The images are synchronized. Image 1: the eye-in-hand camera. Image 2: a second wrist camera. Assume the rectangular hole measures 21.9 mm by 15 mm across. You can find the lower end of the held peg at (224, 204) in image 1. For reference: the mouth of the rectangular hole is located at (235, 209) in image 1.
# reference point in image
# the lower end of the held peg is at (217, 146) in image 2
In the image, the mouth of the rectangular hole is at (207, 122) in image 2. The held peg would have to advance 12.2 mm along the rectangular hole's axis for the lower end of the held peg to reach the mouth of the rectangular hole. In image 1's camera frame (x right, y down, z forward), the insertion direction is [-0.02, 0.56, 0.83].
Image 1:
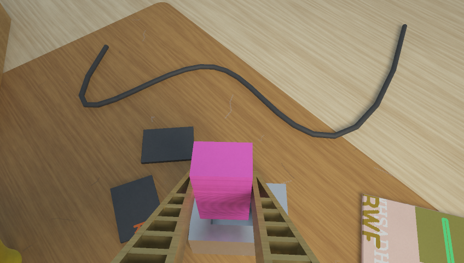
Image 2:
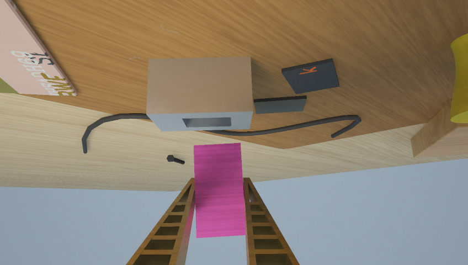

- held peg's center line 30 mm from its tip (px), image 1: (222, 170)
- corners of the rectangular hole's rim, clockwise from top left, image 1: (212, 193), (258, 195), (258, 226), (210, 224)
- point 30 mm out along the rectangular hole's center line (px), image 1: (237, 182)
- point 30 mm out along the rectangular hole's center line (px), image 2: (208, 187)
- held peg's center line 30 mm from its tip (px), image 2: (221, 215)
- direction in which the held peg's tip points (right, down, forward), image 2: [-0.06, -0.98, 0.21]
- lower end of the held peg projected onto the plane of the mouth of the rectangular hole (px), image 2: (217, 120)
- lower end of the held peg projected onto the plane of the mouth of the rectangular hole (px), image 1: (224, 213)
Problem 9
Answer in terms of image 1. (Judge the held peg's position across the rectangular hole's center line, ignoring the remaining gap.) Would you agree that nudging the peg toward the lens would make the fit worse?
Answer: Yes
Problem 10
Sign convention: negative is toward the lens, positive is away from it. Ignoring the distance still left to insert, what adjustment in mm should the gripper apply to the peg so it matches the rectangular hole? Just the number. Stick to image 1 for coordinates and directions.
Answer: 2
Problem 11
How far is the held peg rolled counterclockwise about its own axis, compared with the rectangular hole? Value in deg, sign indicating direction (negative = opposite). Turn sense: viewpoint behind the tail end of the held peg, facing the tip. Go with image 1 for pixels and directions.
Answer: 0
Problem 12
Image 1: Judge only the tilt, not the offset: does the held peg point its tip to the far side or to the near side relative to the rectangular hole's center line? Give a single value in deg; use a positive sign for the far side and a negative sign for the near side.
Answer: -2
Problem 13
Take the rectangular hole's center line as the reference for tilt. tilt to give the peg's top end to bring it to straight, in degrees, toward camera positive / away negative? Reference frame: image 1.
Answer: +2°
